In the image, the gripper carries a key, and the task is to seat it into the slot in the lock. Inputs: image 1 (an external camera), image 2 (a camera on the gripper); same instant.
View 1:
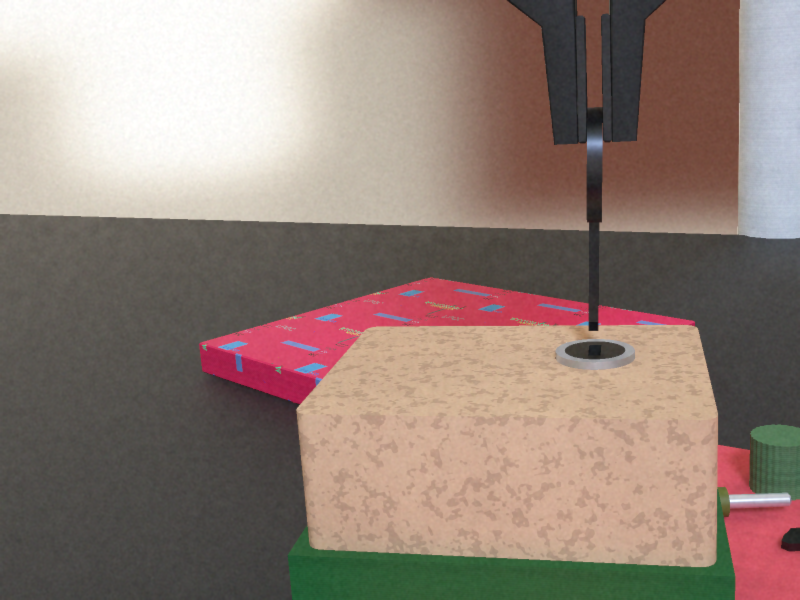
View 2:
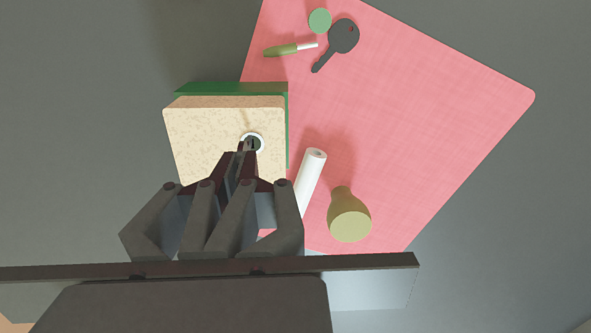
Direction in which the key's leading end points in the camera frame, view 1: [0.04, 0.97, 0.25]
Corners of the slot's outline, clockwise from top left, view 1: (589, 344), (601, 344), (600, 355), (588, 355)
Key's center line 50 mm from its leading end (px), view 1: (595, 112)
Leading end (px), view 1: (593, 329)
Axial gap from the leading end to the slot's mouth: 2.8 mm

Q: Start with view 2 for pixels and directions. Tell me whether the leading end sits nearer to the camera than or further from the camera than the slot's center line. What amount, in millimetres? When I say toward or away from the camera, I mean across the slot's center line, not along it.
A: Nearer, 6.5 mm
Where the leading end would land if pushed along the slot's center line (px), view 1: (593, 341)
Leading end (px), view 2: (250, 136)
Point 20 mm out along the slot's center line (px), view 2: (248, 156)
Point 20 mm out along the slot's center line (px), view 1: (593, 264)
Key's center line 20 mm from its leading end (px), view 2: (247, 149)
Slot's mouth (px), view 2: (252, 143)

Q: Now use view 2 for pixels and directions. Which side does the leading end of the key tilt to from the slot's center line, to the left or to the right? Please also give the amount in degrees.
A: Left, 1.4°

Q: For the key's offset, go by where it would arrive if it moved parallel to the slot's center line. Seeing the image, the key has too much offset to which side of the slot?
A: The left

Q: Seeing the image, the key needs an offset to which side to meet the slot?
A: The right
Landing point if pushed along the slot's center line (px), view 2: (250, 134)
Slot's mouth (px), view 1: (594, 350)

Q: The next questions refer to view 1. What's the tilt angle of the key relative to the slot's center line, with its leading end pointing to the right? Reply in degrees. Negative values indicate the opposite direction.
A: -1.5

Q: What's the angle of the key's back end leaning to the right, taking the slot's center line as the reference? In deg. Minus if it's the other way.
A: 1.5
